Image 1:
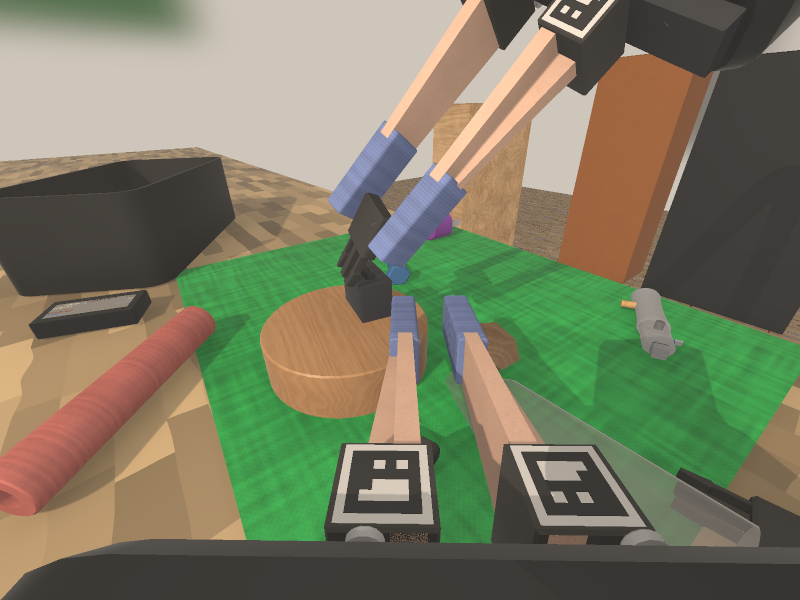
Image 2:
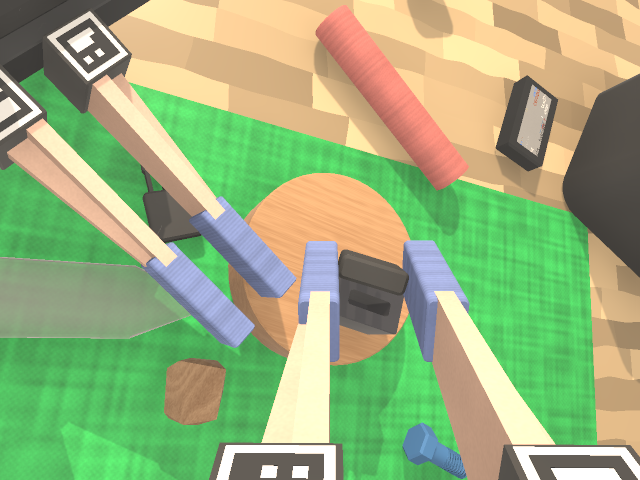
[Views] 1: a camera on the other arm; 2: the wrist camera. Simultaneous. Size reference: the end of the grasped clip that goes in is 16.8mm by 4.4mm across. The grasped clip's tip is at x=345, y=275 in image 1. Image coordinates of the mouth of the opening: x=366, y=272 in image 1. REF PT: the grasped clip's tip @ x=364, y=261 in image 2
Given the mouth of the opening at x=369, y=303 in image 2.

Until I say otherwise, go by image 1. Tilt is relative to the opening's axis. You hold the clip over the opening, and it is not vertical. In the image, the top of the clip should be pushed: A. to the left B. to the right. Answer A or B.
A

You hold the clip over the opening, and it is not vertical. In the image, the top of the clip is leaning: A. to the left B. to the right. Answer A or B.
B

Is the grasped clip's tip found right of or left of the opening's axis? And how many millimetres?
left, 10.3 mm

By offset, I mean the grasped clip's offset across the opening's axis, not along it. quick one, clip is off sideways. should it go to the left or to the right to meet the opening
to the right

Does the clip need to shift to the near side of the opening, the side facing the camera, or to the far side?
far

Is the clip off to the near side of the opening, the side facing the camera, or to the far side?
near

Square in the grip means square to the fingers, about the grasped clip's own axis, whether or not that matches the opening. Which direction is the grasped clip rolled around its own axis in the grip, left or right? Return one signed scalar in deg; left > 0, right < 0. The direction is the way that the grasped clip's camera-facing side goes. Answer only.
17

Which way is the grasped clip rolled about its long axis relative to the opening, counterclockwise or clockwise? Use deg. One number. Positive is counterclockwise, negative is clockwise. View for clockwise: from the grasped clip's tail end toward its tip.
2

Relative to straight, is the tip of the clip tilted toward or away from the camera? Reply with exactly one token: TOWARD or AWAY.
AWAY

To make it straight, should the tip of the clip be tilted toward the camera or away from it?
The tip should be tilted 13° toward the camera.

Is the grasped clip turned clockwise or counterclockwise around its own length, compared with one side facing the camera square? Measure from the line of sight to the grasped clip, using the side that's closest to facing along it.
counterclockwise
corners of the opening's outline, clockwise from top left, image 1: x=354, y=266, x=365, y=264, x=378, y=278, x=366, y=280
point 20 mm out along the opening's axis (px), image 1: x=363, y=234
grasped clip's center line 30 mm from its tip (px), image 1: x=371, y=223
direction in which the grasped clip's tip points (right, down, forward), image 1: [-0.45, 0.70, 0.55]
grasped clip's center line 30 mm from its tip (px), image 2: x=371, y=271
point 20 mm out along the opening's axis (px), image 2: x=398, y=299
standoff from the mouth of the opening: 4.7 mm
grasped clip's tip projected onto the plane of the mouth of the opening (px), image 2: x=358, y=262
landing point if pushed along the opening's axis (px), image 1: x=345, y=284

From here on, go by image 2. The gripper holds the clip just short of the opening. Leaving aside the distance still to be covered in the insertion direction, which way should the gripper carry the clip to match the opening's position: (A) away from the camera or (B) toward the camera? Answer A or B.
A

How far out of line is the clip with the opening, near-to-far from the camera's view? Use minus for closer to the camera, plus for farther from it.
-1.1 mm
